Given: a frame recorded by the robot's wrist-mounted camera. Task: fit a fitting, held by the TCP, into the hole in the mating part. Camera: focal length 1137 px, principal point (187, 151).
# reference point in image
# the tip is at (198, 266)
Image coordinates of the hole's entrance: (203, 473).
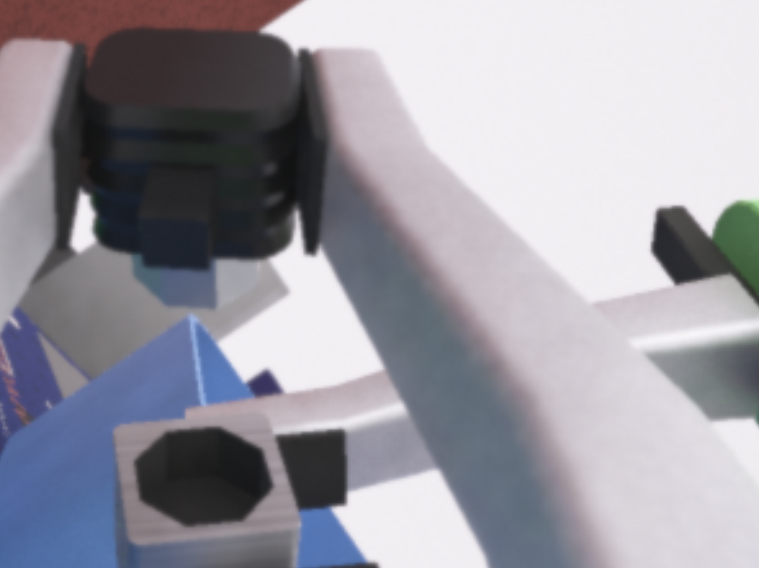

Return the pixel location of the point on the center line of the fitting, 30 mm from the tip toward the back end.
(190, 75)
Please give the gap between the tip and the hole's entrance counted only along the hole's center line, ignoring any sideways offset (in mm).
30.0 mm
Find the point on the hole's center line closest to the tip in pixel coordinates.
(209, 295)
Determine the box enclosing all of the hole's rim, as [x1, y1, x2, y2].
[134, 426, 272, 526]
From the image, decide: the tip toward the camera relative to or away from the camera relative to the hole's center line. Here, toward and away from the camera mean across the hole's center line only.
away
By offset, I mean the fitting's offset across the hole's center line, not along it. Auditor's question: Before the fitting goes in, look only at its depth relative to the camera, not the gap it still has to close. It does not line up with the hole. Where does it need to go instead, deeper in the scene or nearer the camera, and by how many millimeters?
Nearer the camera, 6.5 mm
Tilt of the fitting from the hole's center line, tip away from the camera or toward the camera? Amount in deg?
away, 9°
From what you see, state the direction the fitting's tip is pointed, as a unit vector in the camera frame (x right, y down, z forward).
[0.04, 0.79, 0.61]
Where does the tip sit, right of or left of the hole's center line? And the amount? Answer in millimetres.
left, 1.6 mm
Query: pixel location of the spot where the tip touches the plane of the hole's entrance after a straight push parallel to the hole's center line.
(193, 440)
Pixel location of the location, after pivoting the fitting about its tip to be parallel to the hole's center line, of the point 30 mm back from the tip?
(204, 55)
